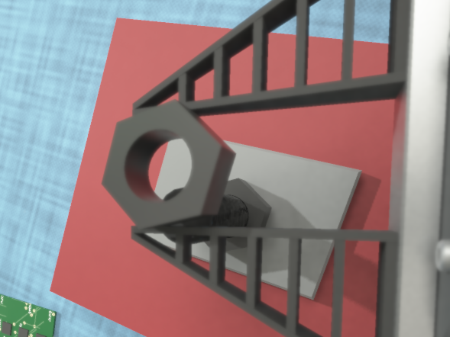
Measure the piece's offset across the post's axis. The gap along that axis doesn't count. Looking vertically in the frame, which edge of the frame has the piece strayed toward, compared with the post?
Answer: The top edge
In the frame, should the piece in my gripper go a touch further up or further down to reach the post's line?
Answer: down
